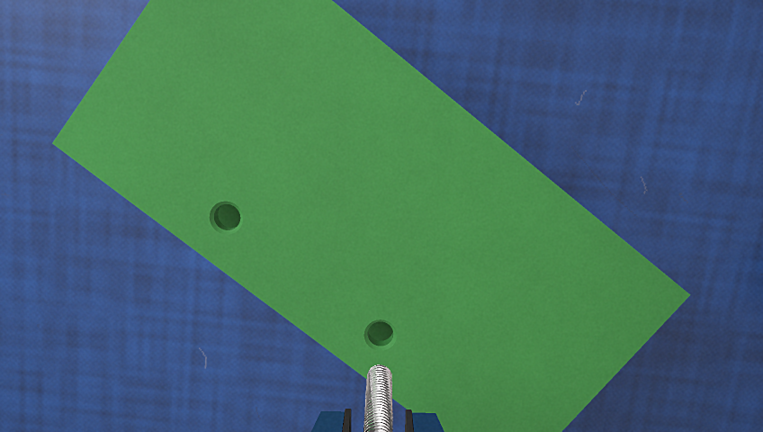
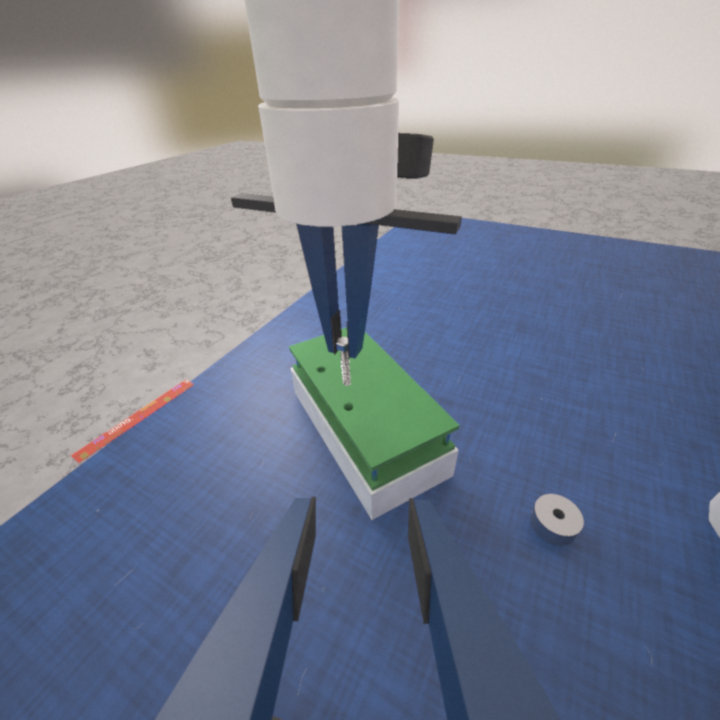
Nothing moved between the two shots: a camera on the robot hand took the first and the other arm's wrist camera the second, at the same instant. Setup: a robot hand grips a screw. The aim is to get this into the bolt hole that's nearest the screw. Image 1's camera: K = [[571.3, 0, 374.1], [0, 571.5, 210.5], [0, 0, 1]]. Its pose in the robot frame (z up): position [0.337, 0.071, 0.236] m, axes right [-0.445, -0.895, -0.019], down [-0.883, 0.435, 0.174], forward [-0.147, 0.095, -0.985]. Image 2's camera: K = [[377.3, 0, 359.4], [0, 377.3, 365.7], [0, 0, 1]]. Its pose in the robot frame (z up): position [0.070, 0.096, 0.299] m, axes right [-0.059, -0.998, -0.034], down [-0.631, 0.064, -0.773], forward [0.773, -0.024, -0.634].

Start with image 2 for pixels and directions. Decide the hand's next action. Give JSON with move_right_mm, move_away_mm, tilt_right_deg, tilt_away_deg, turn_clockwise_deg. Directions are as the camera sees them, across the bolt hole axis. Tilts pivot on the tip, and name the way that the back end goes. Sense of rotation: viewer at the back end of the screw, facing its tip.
{"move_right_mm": 0.0, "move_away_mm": -0.1, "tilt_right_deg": 0, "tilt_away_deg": 0, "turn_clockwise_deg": 0}
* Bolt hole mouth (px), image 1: [380, 335]
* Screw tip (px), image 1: [379, 375]
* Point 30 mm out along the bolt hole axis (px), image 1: [379, 386]
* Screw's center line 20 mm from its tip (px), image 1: [378, 420]
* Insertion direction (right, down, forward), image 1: [0.02, -0.17, 0.98]
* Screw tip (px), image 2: [346, 383]
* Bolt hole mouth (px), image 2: [348, 406]
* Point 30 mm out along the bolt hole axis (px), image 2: [346, 378]
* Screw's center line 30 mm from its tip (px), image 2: [344, 351]
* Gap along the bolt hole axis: 24.9 mm
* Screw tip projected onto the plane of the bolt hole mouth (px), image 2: [348, 406]
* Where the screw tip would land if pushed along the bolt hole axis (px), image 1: [380, 335]

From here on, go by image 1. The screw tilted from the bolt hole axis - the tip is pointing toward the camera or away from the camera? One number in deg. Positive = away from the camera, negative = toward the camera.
0
